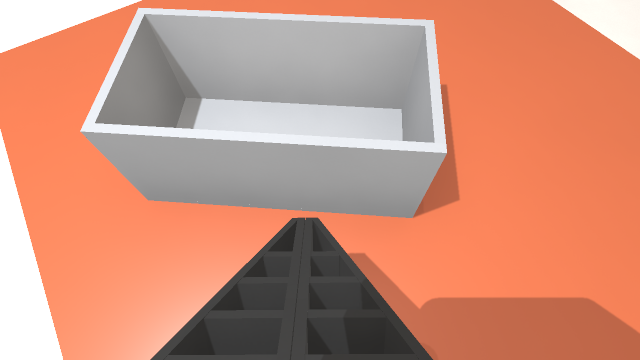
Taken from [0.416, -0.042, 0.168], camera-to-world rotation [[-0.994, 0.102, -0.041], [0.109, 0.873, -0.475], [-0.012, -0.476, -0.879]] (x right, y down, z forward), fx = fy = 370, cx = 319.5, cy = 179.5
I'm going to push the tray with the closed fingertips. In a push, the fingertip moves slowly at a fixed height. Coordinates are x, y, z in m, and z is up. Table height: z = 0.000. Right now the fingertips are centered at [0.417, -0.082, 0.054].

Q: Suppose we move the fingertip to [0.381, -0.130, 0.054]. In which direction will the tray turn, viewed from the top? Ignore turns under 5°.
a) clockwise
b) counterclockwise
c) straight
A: b
